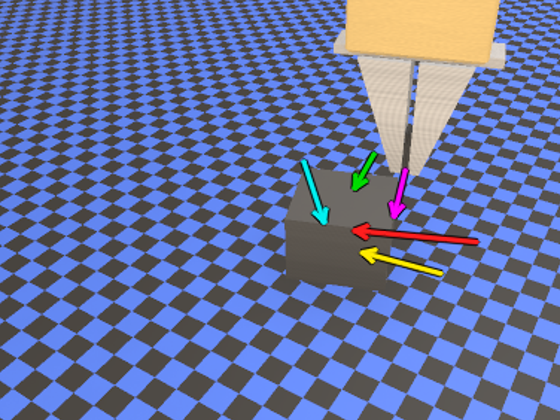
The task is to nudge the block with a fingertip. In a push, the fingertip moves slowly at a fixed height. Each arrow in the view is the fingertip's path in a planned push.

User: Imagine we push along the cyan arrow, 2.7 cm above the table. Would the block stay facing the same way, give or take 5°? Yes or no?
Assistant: No
